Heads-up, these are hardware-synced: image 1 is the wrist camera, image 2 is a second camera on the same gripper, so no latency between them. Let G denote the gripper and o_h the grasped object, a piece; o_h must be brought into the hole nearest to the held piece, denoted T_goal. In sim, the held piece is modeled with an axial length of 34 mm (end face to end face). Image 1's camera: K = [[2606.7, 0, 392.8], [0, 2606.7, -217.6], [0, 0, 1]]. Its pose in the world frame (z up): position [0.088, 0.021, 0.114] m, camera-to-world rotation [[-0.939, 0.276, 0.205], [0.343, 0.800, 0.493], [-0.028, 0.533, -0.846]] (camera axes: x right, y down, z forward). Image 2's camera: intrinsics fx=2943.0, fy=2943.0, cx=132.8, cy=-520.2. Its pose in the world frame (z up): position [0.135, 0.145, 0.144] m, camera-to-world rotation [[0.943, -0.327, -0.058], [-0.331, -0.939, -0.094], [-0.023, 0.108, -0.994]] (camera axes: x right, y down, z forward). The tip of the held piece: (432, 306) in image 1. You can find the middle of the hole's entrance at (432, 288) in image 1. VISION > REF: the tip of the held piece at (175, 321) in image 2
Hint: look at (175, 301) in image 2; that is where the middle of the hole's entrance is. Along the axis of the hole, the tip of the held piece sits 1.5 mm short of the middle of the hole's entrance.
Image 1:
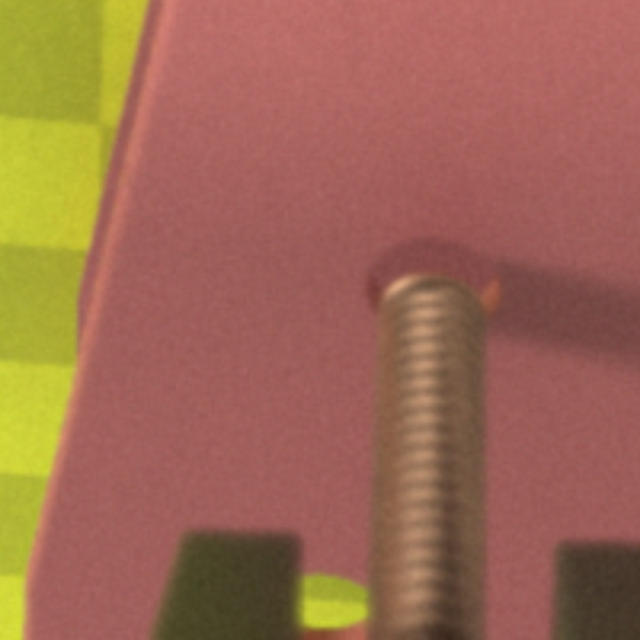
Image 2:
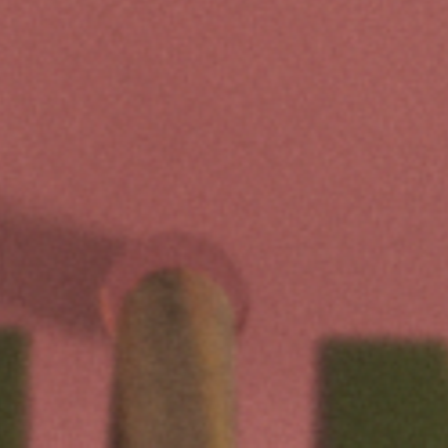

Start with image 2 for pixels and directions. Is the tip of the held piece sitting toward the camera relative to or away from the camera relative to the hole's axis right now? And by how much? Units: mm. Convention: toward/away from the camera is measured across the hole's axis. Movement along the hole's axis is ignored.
0.3 mm away

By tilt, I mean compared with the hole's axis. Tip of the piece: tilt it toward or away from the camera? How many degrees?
Toward, 2°

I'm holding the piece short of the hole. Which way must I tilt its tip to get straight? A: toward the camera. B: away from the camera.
A

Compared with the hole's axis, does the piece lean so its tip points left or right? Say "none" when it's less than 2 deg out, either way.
none

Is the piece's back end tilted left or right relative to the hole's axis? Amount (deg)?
0 deg

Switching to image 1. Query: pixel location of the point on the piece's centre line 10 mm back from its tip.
(429, 477)

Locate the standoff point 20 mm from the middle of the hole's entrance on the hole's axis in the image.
(425, 636)

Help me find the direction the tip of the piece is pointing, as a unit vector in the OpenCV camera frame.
[0.03, -0.57, 0.82]

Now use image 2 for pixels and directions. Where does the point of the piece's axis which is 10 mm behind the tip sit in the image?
(172, 411)

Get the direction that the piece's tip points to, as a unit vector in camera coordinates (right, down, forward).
[0.02, -0.06, 1.00]

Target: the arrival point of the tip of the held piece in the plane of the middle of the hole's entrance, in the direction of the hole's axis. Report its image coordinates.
(175, 307)

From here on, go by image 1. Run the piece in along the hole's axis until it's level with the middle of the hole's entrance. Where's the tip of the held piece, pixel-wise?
(433, 284)
